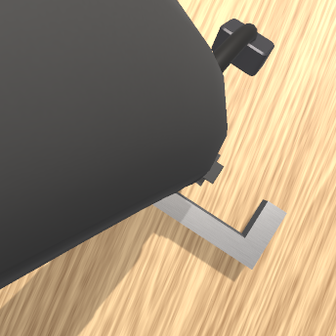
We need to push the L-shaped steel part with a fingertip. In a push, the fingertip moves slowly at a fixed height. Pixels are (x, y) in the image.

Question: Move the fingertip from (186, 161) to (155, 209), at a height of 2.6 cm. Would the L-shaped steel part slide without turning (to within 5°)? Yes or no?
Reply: No
